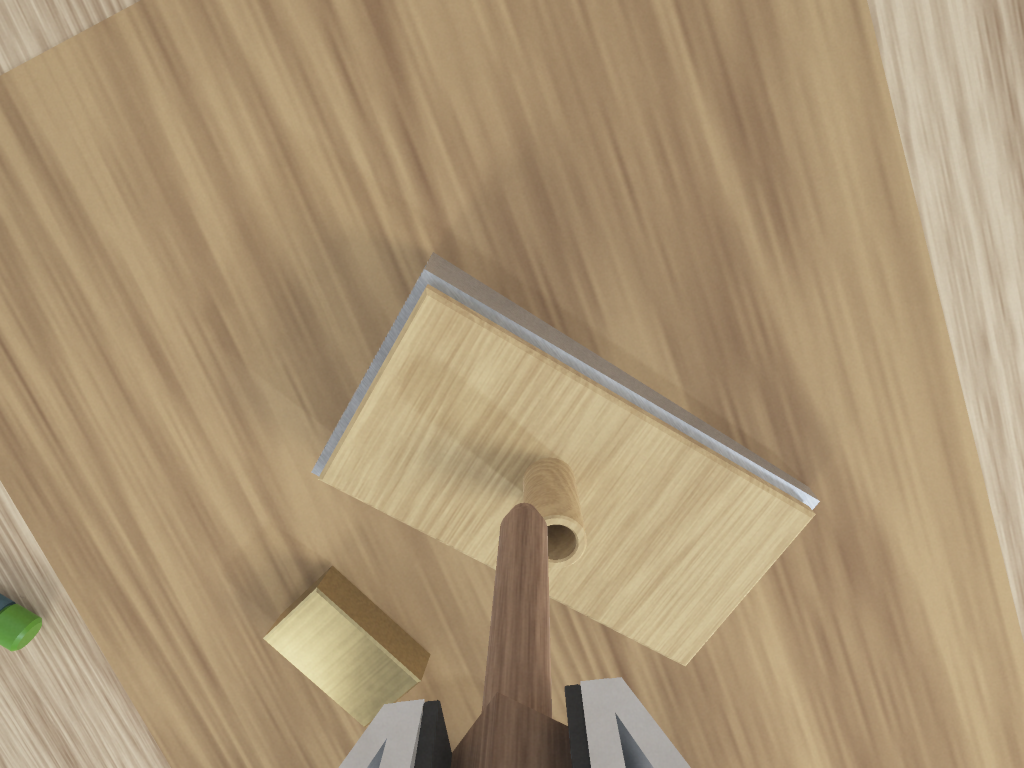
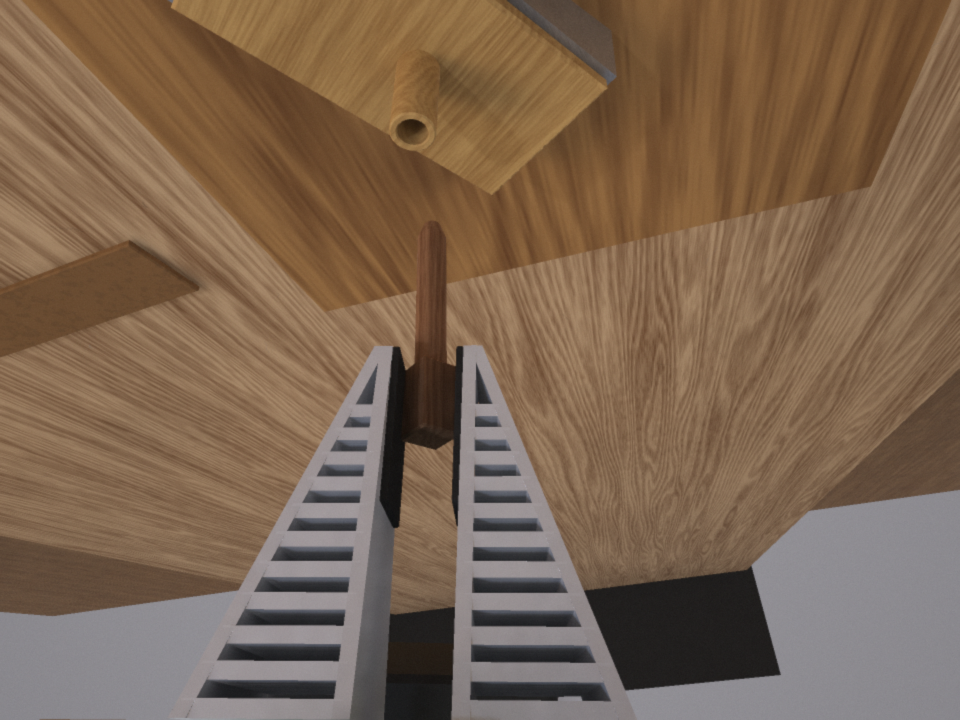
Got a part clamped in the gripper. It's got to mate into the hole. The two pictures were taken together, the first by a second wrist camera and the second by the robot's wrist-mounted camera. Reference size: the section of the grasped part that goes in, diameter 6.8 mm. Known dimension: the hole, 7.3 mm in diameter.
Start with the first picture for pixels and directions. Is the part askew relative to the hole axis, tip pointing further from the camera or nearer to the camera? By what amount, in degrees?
Nearer, 0.1°
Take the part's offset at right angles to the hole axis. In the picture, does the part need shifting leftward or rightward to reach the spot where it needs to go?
It needs shifting rightward.
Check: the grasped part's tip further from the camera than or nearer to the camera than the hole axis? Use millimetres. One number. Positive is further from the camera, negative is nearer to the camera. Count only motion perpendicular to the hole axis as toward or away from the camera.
-14.9
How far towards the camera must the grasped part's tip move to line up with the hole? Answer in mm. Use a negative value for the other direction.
-14.9
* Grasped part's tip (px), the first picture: (524, 514)
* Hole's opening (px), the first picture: (556, 543)
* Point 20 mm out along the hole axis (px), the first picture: (564, 618)
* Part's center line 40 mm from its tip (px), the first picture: (515, 742)
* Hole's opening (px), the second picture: (412, 133)
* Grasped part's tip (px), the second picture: (432, 226)
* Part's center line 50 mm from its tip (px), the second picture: (430, 412)
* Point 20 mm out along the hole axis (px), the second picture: (407, 196)
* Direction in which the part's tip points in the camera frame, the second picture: [-0.03, -0.86, 0.50]
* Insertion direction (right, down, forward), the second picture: [0.01, -0.86, 0.50]
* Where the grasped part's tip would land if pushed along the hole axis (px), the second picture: (434, 182)
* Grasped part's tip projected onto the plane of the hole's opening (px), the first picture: (522, 469)
